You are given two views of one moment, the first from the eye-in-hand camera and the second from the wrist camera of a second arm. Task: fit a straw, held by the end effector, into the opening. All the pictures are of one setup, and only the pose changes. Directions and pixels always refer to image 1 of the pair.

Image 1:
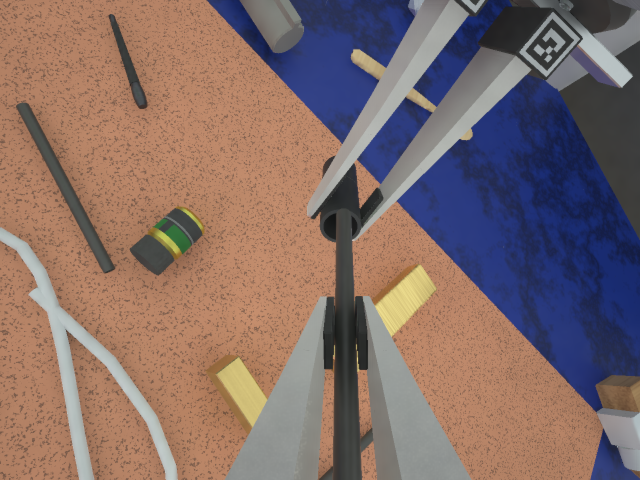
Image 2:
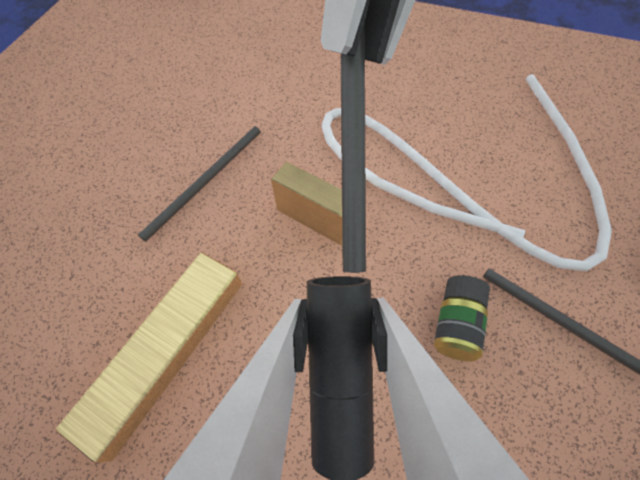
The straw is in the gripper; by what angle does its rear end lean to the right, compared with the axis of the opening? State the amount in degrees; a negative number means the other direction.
-1

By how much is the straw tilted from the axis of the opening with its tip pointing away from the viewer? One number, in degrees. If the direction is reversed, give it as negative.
0

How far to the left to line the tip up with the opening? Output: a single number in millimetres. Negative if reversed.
2

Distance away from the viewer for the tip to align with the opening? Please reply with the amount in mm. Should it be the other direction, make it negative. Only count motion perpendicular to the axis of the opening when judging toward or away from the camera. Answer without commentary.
9

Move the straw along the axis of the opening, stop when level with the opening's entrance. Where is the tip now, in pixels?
(343, 209)

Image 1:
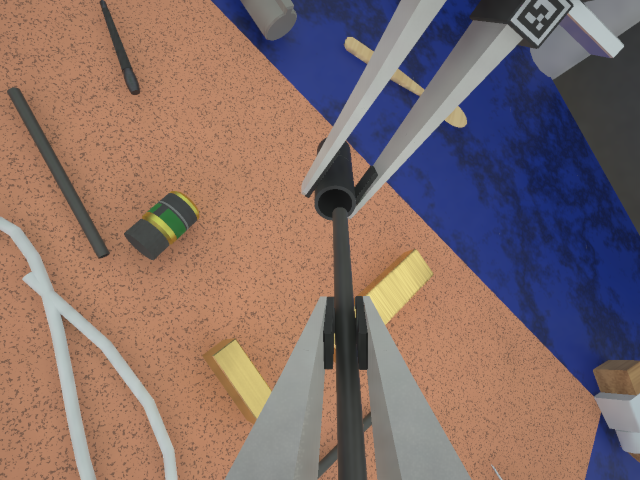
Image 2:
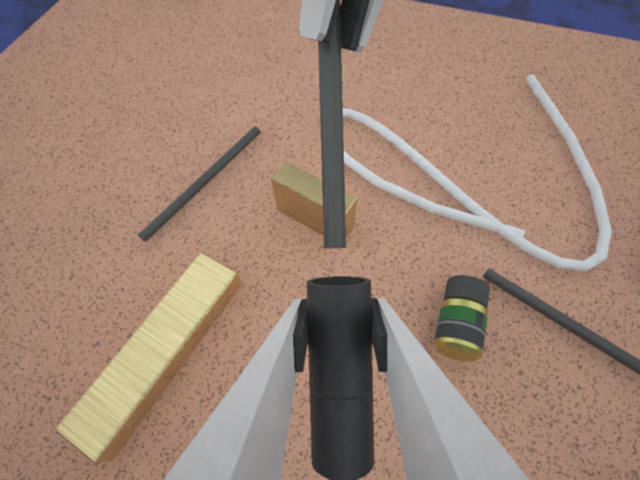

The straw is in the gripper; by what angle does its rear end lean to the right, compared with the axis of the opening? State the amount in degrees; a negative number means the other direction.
0

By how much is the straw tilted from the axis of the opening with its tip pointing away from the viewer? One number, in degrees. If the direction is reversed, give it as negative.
0

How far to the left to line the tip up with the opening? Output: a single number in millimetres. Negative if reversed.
2

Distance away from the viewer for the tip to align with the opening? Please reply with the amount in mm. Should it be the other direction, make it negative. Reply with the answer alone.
1

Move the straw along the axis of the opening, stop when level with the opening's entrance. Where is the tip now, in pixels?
(339, 201)

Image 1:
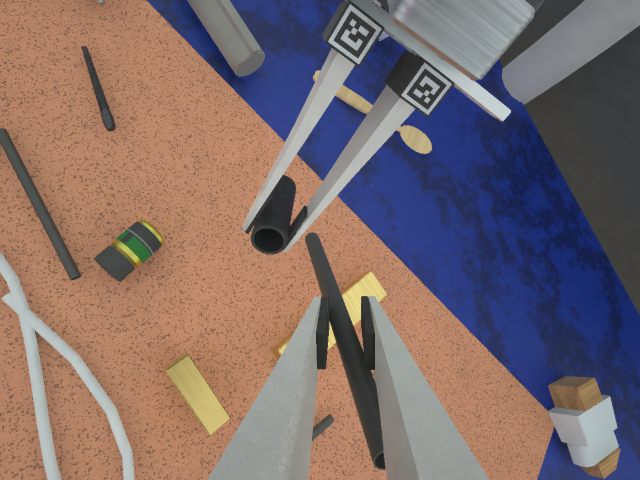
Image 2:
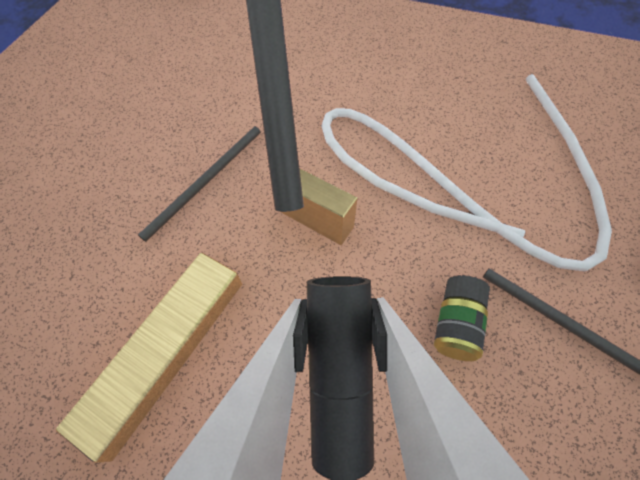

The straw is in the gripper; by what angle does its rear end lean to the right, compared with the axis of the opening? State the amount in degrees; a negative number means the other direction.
9

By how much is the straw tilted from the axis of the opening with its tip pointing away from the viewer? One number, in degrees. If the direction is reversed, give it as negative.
14

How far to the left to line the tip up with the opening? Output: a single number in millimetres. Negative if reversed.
21

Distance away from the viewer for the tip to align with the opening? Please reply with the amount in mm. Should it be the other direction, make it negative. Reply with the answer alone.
22

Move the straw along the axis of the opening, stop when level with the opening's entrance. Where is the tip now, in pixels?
(314, 212)

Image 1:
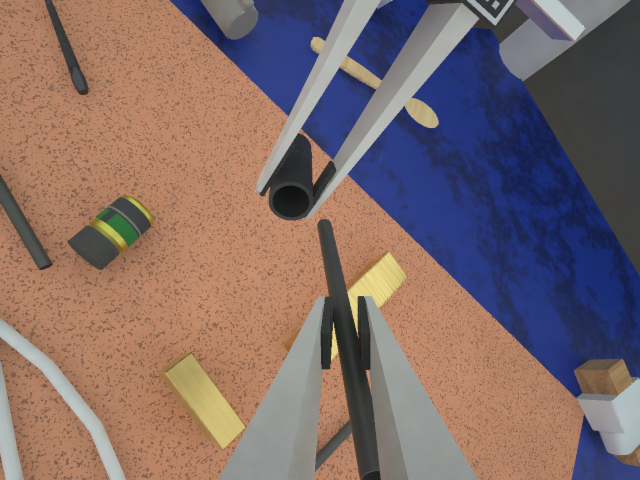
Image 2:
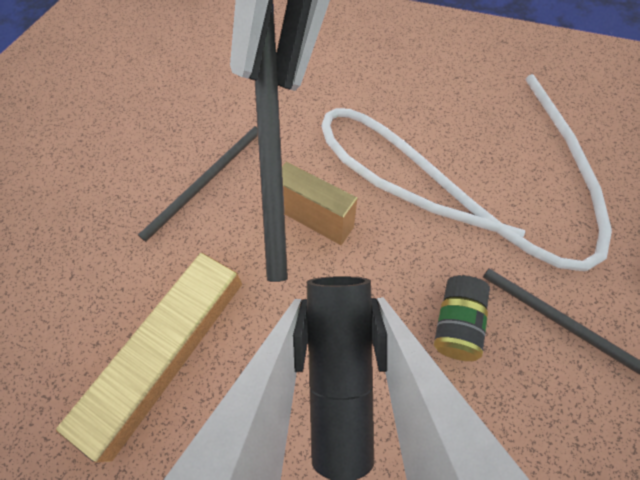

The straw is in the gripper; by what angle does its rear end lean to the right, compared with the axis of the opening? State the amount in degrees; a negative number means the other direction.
3

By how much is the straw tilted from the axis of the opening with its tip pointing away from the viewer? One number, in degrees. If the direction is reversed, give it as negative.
4

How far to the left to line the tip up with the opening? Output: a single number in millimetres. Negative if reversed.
14

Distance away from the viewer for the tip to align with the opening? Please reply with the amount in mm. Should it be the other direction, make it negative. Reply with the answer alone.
-12

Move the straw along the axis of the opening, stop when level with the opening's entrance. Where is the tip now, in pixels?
(324, 224)

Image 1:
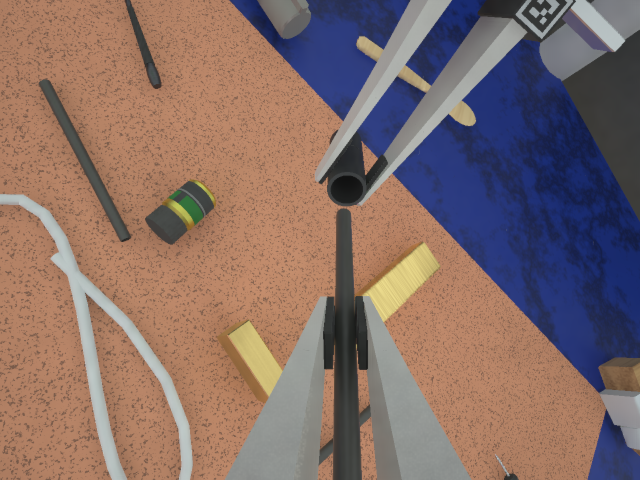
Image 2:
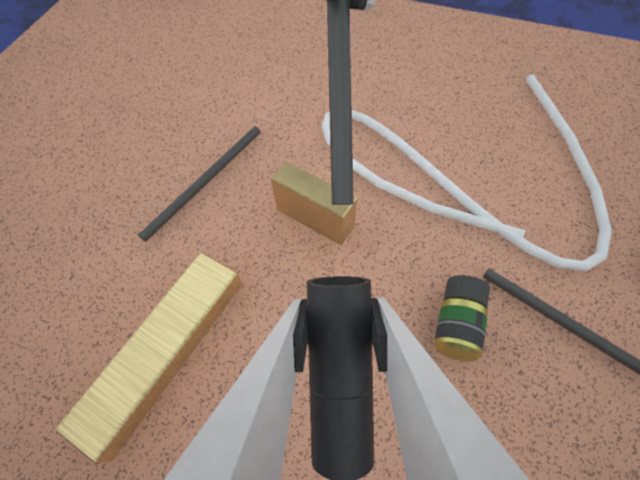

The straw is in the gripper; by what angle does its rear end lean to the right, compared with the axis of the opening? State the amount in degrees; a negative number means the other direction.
0

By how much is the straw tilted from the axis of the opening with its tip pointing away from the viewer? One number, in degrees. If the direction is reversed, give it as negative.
0

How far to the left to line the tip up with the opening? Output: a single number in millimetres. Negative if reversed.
-2

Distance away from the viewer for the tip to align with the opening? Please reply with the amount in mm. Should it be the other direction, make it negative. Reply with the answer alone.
1

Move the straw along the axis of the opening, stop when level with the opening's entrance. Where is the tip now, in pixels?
(343, 188)
